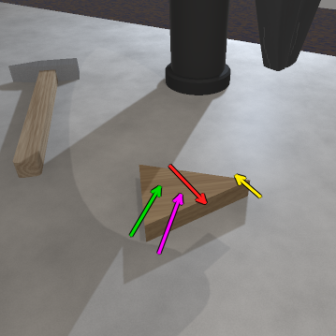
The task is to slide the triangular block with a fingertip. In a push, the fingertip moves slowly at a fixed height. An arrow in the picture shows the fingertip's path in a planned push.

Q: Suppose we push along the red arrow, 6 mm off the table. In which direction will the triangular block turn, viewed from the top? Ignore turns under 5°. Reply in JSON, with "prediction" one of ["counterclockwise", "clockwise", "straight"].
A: {"prediction": "clockwise"}
